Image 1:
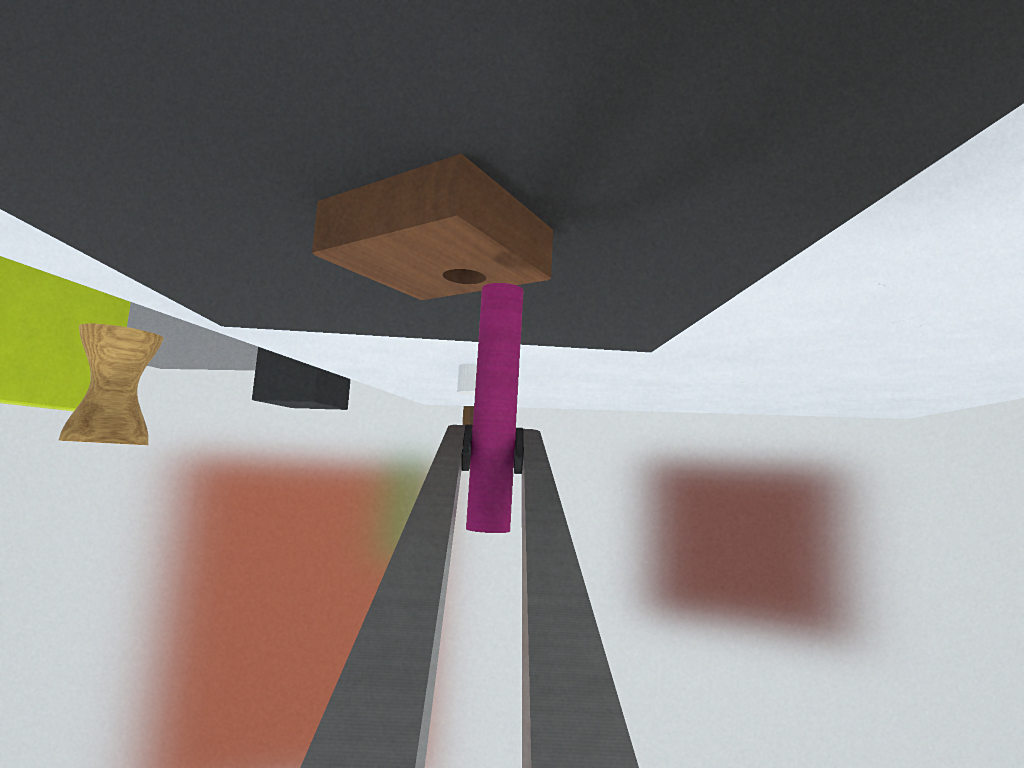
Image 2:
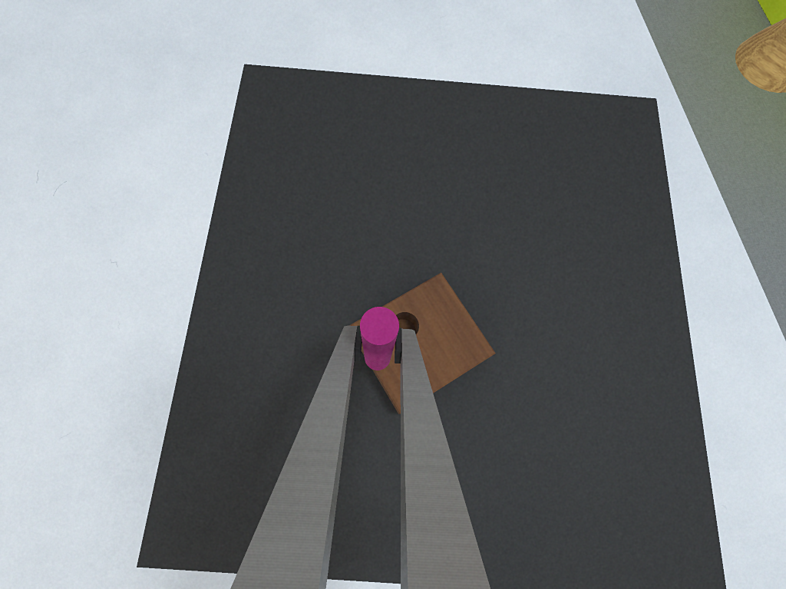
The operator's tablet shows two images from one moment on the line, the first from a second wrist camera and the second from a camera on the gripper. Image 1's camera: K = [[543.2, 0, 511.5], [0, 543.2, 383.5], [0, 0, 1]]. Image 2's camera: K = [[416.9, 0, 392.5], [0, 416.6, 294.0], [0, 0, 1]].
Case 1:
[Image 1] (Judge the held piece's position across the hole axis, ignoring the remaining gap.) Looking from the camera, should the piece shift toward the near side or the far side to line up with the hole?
Far side
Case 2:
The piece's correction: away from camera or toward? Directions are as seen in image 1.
Away from the camera.
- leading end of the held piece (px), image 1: (502, 289)
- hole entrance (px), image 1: (464, 276)
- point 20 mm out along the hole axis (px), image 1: (461, 330)
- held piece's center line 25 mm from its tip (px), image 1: (498, 365)
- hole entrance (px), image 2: (404, 325)
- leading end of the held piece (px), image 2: (377, 357)
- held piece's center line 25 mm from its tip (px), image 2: (378, 349)
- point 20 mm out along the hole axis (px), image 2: (407, 317)
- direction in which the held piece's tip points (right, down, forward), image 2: [-0.04, 0.29, 0.96]
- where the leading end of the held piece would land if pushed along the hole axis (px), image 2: (377, 360)
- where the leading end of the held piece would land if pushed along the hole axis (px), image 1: (504, 258)
